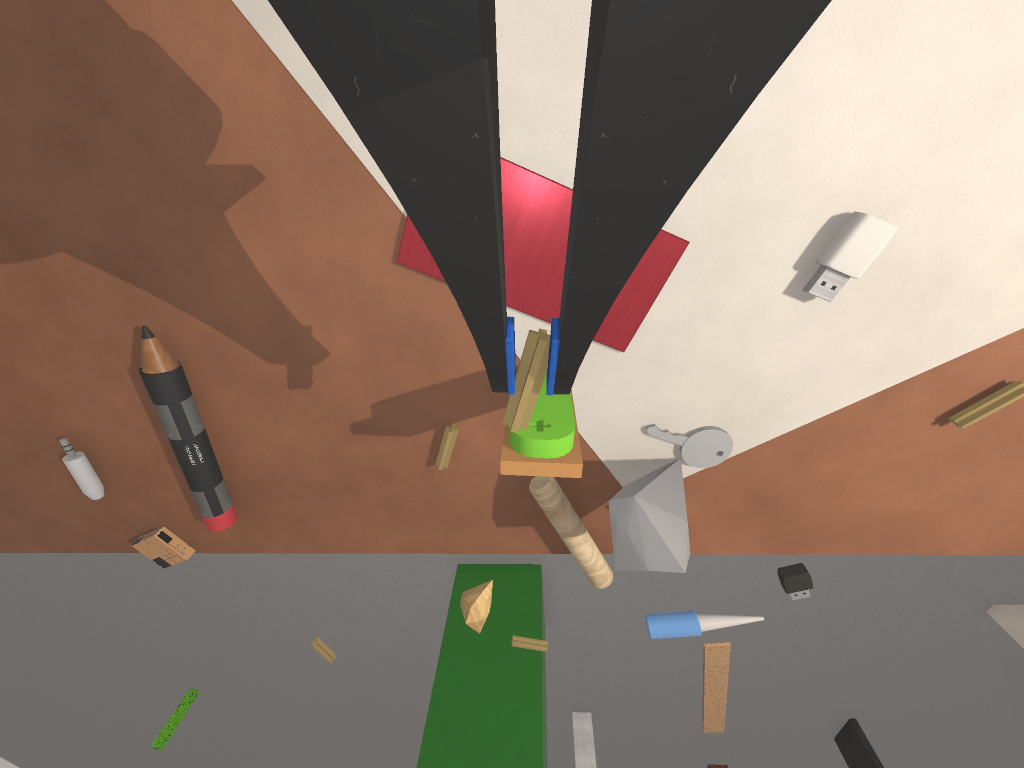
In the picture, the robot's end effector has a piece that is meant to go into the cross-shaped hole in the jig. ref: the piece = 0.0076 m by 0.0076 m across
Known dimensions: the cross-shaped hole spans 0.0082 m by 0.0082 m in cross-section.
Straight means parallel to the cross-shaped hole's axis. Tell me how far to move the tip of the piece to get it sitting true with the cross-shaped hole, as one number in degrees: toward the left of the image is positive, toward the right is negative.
-14°
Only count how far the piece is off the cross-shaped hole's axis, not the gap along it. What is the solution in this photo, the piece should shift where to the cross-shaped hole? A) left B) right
B
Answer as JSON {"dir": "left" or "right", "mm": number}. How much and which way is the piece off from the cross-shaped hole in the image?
{"dir": "left", "mm": 9}
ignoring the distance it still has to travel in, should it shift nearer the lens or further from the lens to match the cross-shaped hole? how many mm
further from the lens, 30 mm
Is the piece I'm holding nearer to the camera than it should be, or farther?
It's nearer than it should be.
